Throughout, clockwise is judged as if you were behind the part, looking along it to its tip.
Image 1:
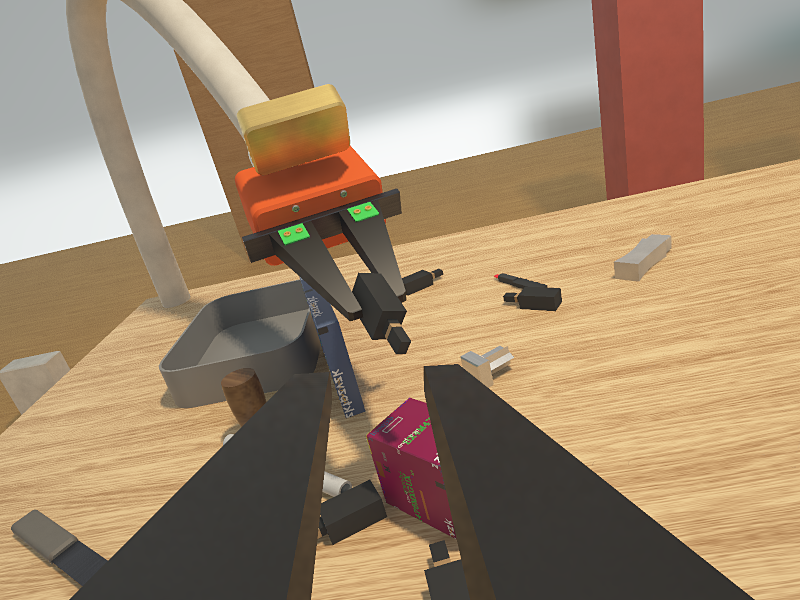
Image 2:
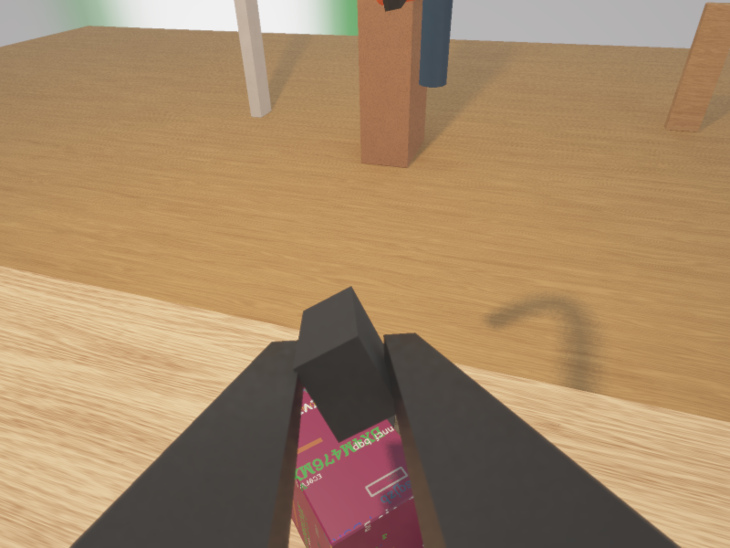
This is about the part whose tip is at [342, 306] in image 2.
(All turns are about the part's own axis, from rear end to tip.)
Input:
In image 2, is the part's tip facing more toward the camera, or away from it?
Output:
Away
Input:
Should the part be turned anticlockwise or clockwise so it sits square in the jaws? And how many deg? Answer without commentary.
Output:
Clockwise, 25°
